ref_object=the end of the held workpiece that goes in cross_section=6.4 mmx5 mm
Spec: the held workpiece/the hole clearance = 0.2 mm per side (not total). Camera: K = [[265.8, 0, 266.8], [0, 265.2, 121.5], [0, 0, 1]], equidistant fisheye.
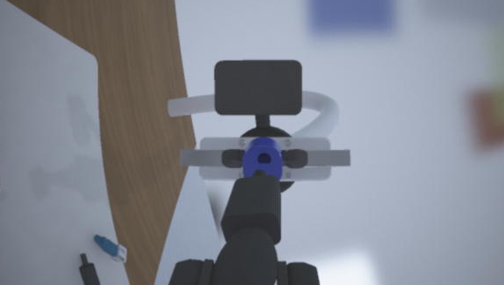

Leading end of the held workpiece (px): (260, 176)
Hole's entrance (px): (264, 159)
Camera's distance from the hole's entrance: 13.1 cm
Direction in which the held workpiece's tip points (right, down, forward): [0.04, -0.24, 0.97]
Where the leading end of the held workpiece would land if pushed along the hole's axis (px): (261, 156)
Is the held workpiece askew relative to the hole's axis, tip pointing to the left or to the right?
Right
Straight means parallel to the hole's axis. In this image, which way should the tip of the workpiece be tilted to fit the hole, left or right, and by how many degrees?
Left, 2 degrees
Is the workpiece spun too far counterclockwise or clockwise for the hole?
Counterclockwise
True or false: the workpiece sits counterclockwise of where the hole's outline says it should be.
True.
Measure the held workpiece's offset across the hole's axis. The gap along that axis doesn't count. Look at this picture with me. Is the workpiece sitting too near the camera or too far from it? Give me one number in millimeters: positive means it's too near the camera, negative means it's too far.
+1 mm
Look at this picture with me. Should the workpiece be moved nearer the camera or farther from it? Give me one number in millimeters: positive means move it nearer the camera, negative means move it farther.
-1 mm
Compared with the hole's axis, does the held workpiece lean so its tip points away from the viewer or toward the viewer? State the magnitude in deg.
Toward, 3 degrees
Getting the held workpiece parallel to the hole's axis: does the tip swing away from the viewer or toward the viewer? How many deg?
Away, 3 degrees
